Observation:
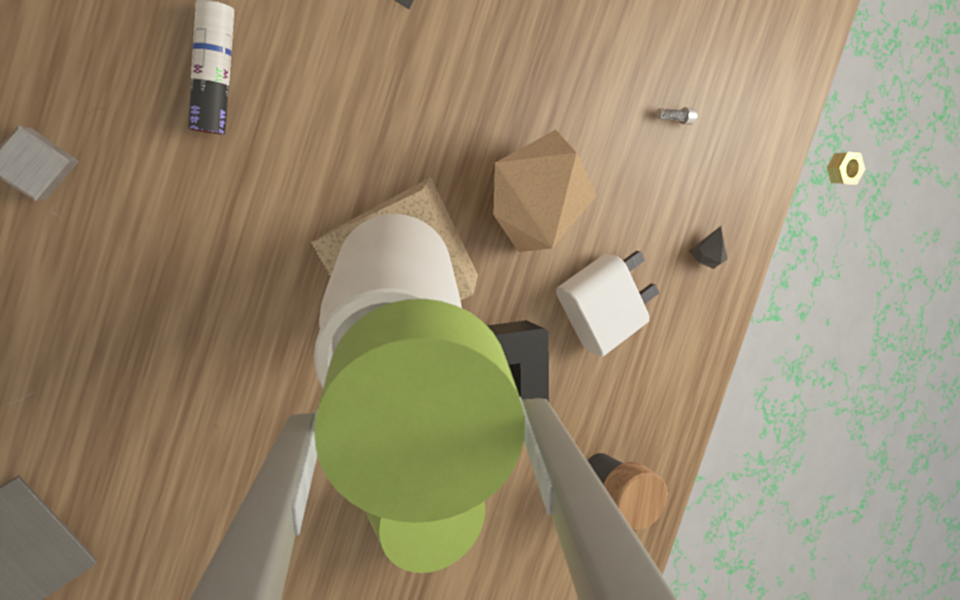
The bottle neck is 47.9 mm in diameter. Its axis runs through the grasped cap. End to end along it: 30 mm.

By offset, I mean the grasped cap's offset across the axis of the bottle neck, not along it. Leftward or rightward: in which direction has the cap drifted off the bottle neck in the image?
Rightward
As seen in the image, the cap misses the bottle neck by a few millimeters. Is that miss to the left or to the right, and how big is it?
To the right, 9 mm
